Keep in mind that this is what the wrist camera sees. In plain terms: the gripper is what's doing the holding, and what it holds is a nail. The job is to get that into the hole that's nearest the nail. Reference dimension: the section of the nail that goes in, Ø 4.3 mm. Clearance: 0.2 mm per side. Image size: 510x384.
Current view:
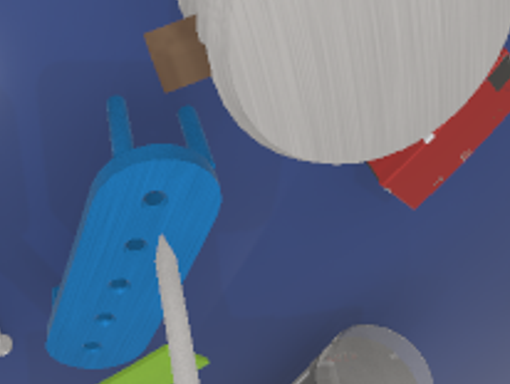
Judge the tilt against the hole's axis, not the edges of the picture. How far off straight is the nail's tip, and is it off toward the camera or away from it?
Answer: 4.4°, toward the camera
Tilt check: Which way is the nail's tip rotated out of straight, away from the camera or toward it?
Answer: The tip is rotated 4.4° toward the camera.
